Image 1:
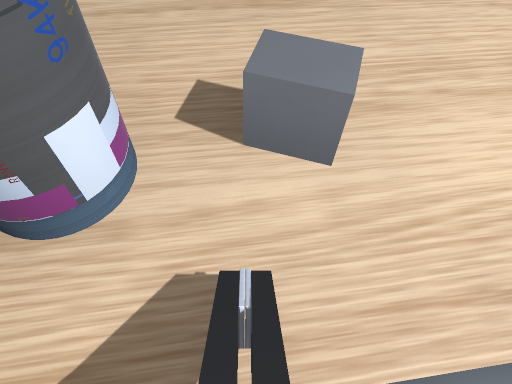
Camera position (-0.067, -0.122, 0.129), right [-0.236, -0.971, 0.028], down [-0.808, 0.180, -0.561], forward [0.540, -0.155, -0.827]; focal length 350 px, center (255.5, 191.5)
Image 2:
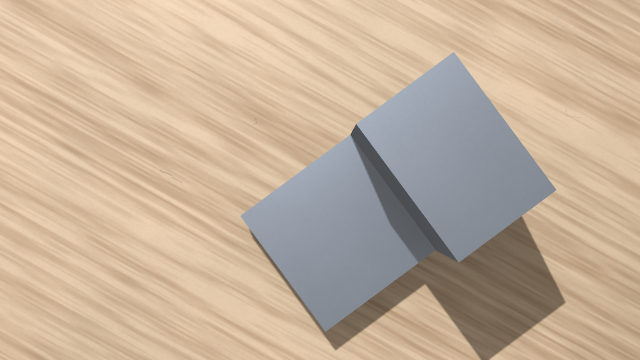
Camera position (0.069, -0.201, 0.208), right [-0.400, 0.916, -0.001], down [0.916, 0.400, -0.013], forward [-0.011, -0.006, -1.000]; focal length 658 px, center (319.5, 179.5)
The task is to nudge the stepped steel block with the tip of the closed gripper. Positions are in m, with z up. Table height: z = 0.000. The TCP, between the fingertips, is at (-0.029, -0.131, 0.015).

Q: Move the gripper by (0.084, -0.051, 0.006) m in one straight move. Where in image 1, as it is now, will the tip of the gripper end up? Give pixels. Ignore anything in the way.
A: (312, 86)

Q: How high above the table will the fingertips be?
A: 0.021 m

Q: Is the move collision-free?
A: No.
